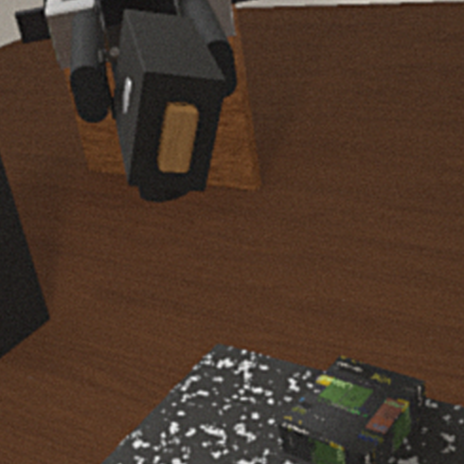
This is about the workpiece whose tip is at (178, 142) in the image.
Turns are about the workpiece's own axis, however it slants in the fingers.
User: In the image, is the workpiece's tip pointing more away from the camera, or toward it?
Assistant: toward
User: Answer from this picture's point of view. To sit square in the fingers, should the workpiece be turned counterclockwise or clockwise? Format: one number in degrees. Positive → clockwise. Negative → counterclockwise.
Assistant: -19
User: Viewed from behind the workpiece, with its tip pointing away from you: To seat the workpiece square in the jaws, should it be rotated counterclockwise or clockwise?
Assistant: clockwise
